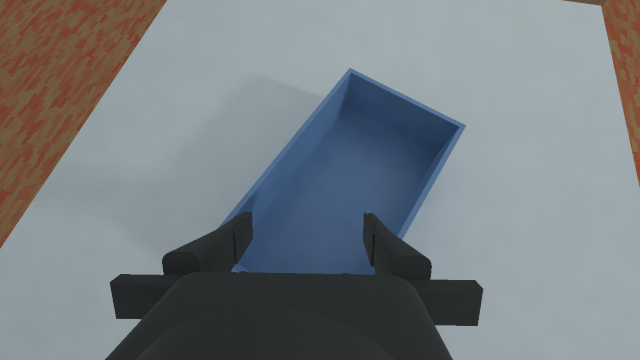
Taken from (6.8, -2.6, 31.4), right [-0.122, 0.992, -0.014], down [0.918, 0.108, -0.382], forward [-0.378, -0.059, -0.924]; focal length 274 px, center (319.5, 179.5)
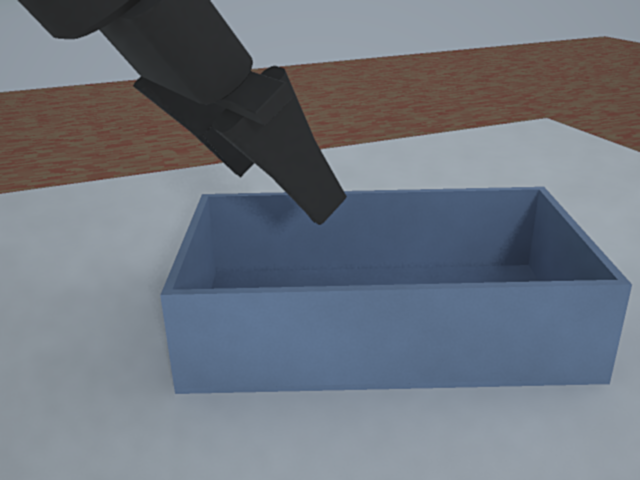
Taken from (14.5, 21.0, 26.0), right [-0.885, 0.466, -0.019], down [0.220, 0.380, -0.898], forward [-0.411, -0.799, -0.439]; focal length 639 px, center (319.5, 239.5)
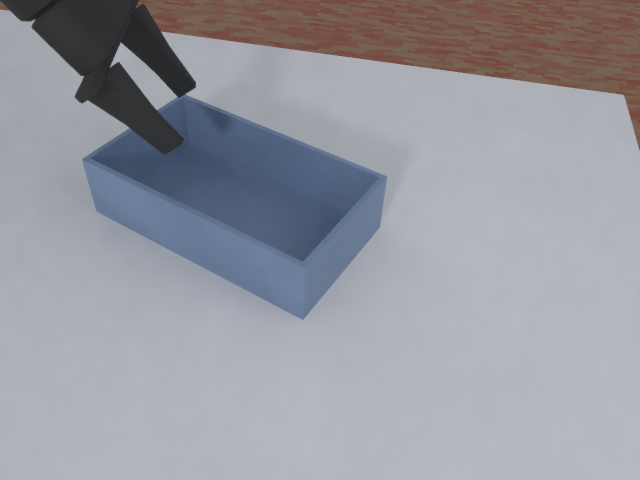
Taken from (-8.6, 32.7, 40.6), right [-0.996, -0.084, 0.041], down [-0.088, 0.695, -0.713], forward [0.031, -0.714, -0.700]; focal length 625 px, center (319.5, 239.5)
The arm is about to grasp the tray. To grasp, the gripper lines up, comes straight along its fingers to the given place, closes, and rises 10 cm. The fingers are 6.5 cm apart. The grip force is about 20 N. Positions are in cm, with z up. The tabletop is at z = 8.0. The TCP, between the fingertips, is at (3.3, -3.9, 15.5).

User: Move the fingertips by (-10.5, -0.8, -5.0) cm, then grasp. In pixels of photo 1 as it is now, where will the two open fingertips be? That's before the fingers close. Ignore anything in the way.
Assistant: (281, 122) and (353, 122)

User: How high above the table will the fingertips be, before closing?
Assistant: 2.5 cm

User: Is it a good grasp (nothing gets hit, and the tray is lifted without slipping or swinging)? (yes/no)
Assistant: yes
